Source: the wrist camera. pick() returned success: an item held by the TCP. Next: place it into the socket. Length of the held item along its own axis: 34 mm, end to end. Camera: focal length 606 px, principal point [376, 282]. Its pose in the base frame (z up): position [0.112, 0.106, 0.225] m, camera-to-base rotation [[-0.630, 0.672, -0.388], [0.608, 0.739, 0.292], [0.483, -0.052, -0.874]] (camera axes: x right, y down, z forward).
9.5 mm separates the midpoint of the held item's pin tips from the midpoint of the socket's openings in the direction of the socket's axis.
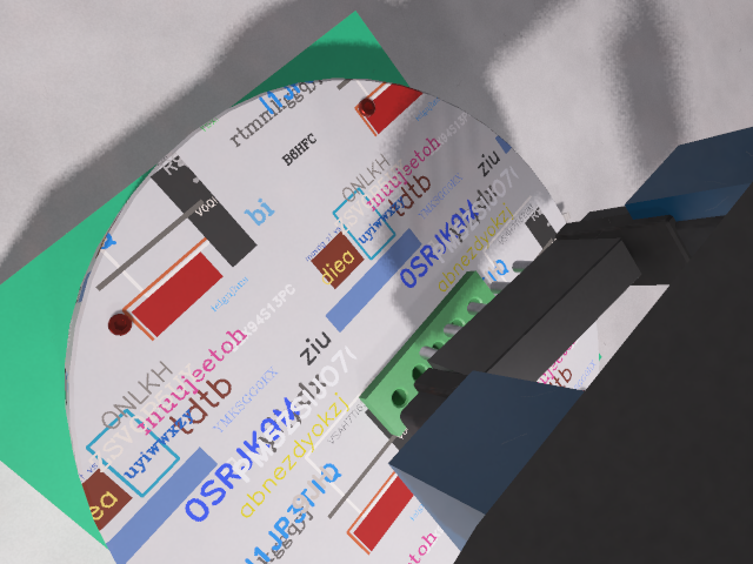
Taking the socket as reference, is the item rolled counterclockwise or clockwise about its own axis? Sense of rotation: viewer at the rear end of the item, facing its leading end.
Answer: Clockwise
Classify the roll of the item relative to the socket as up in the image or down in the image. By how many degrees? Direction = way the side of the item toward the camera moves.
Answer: 3 deg up
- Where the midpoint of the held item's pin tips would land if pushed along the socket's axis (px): [449, 308]
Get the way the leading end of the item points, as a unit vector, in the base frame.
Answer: [-0.16, 0.02, -0.99]
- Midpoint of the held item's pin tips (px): [472, 308]
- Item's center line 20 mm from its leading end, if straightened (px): [531, 307]
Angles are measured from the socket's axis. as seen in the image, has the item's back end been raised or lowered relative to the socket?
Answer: it's been lowered.
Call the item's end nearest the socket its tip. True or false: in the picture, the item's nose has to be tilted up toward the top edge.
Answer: False
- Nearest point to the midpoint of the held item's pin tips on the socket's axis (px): [462, 351]
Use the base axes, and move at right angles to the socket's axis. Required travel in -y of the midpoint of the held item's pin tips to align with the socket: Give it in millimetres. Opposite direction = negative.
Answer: -5
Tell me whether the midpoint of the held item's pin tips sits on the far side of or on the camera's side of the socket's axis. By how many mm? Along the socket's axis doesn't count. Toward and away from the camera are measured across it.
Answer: 3 mm to the far side
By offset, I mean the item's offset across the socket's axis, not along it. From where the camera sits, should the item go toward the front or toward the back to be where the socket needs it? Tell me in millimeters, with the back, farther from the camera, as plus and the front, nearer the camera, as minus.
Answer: -3 mm
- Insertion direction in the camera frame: [-0.48, 0.05, 0.87]
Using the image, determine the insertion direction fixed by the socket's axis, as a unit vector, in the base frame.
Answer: [0.00, 0.00, -1.00]
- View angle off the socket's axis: 35 deg
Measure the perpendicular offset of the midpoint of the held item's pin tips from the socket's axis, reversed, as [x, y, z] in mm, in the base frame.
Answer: [9.4, 5.2, 0.0]
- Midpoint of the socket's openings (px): [439, 349]
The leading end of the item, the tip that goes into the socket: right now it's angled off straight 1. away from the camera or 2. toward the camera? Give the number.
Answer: 1
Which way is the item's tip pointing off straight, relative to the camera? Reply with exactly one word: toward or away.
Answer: away
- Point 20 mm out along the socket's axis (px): [491, 354]
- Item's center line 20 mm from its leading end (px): [521, 316]
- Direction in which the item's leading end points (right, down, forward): [-0.37, -0.04, 0.93]
